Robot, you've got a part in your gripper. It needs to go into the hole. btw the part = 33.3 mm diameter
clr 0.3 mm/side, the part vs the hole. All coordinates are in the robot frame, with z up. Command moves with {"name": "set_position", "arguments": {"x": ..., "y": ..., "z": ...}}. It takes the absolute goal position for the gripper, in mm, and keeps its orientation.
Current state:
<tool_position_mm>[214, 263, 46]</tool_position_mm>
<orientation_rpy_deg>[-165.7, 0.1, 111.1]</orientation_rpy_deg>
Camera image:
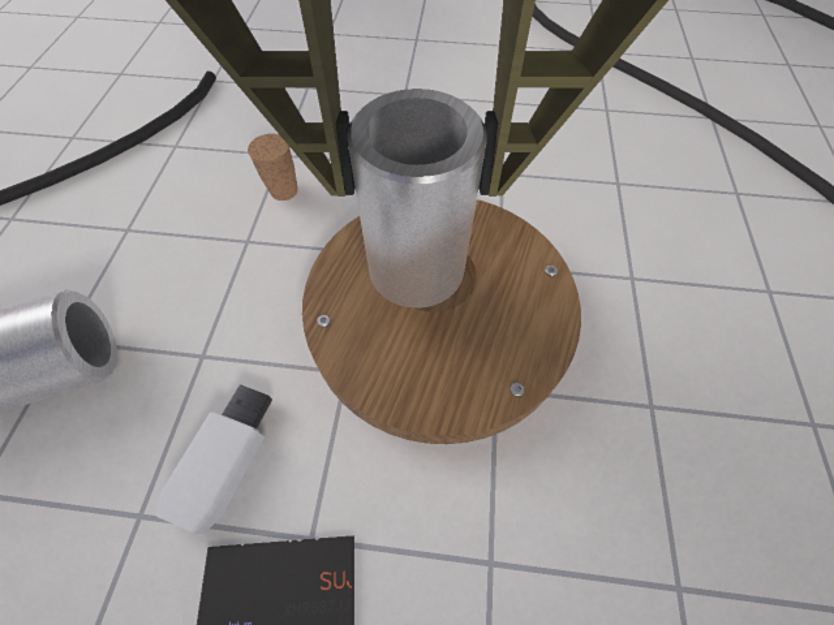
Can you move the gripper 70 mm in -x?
{"name": "set_position", "arguments": {"x": 144, "y": 263, "z": 46}}
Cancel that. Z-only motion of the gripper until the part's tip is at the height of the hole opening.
{"name": "set_position", "arguments": {"x": 214, "y": 263, "z": 31}}
